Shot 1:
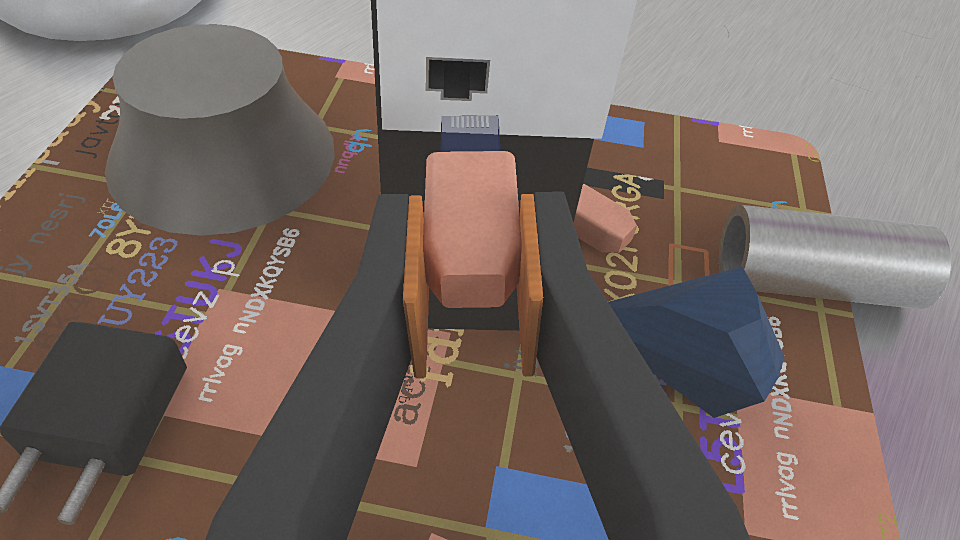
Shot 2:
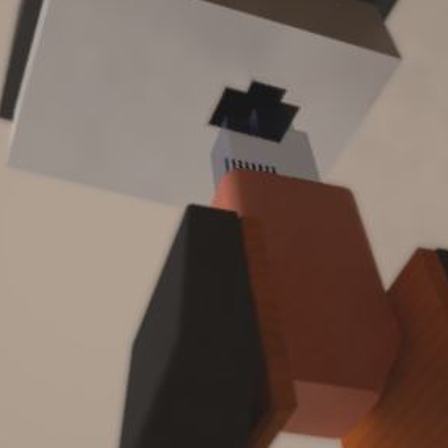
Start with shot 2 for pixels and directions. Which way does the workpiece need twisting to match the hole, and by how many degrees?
Clockwise, 4°

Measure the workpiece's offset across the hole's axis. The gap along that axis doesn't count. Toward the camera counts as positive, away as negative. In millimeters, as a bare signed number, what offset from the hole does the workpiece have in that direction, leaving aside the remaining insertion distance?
5
